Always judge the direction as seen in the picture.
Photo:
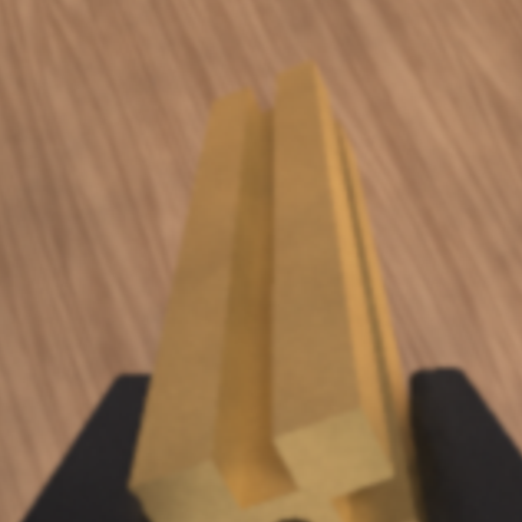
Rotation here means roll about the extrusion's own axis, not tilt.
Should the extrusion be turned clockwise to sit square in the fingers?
yes
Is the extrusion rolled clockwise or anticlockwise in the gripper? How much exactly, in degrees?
anticlockwise, 22°
